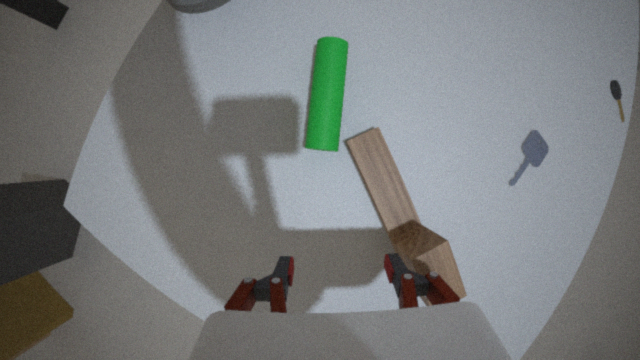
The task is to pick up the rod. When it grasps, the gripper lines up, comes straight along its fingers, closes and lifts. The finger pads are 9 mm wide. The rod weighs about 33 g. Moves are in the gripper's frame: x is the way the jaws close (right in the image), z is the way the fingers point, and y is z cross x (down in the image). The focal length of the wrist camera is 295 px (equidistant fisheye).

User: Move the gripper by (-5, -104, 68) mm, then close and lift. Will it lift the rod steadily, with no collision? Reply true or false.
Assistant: true

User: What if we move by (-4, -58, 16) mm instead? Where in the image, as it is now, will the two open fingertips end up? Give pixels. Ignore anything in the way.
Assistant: (284, 165) and (378, 163)

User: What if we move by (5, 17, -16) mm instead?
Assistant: (301, 298) and (393, 295)

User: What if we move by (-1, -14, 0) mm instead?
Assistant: (291, 242) and (385, 240)

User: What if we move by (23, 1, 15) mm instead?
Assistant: (329, 250) and (411, 246)

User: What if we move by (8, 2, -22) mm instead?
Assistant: (306, 285) and (404, 281)

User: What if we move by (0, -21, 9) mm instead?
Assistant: (293, 225) and (384, 223)
